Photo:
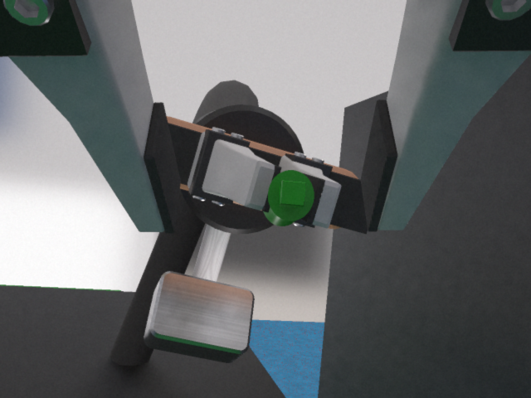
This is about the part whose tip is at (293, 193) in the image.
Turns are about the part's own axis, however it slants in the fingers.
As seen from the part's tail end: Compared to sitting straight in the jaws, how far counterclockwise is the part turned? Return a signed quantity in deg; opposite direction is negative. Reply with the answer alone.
-9
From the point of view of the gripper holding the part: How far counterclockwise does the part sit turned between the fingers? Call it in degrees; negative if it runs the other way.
-9
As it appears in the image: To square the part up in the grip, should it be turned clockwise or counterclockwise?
Clockwise
